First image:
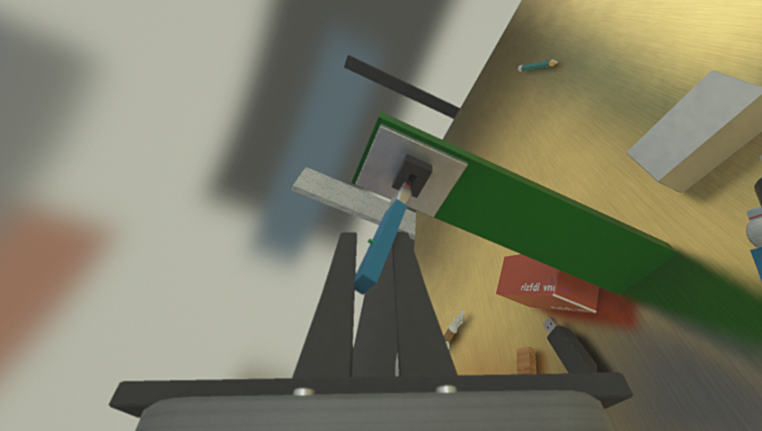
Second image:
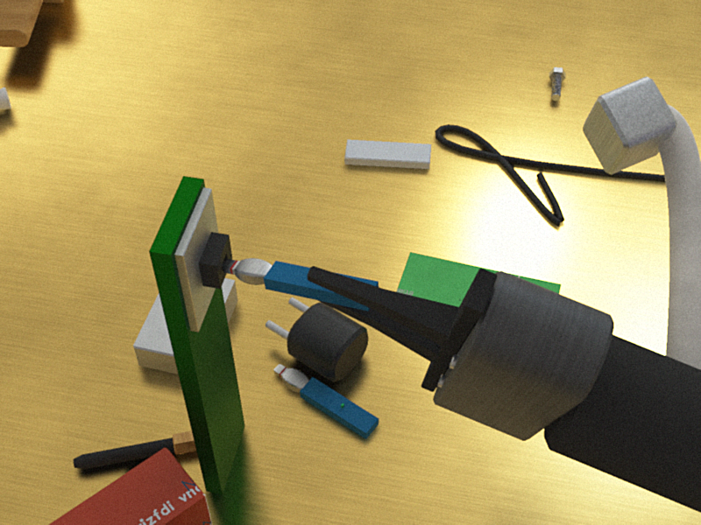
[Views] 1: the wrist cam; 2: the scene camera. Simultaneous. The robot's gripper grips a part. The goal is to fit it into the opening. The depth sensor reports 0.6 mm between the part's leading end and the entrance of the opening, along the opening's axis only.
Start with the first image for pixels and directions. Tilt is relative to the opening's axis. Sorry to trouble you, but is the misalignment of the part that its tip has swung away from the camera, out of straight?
No

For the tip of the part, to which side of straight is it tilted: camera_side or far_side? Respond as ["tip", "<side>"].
["tip", "camera_side"]

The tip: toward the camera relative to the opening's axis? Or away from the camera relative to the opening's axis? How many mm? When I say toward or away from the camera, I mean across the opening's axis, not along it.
Away, 2.0 mm

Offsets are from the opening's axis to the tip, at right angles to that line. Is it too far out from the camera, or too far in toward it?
Too far out from the camera, 2.0 mm.

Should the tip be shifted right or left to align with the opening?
Right

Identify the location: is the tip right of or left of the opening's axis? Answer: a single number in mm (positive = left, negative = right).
1.9

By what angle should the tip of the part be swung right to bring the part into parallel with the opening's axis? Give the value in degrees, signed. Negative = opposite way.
-11

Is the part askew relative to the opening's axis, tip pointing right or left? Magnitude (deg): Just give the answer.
Right, 11°

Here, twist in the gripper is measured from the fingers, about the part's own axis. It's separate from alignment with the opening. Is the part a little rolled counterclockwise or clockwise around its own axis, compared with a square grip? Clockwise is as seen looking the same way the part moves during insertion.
Clockwise
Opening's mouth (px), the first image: [411, 179]
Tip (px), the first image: [407, 183]
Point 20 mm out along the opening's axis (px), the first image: [409, 202]
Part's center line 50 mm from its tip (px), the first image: [373, 260]
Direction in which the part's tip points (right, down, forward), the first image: [0.30, -0.63, 0.72]
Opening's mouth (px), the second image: [224, 261]
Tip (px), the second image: [224, 265]
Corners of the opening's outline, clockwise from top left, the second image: [226, 253], [227, 259], [223, 270], [222, 264]
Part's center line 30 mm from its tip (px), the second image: [295, 279]
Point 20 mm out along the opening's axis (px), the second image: [275, 270]
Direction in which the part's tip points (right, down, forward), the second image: [-0.92, -0.18, 0.35]
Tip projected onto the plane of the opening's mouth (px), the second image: [222, 265]
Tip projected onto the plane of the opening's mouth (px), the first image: [407, 183]

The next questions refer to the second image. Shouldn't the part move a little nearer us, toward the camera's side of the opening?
No

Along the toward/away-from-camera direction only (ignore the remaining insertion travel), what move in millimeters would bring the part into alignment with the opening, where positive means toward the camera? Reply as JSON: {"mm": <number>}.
{"mm": -2.4}
